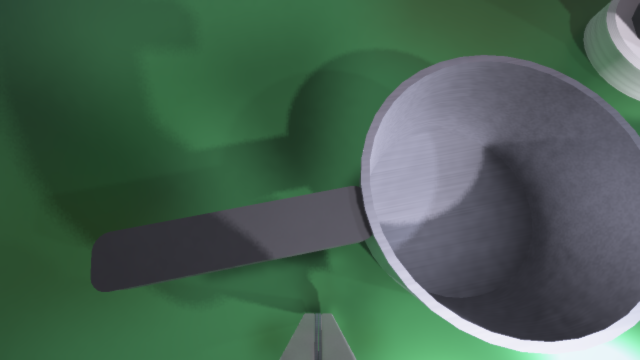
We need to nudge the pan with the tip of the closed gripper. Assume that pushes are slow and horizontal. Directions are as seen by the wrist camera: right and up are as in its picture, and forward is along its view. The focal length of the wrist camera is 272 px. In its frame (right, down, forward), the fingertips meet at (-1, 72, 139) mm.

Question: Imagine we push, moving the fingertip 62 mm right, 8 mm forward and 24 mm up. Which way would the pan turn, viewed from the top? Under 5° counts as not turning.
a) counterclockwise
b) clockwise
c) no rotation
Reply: a

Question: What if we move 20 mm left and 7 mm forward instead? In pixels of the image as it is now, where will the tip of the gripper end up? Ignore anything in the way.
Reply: (281, 315)

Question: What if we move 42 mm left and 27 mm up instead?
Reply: (235, 268)
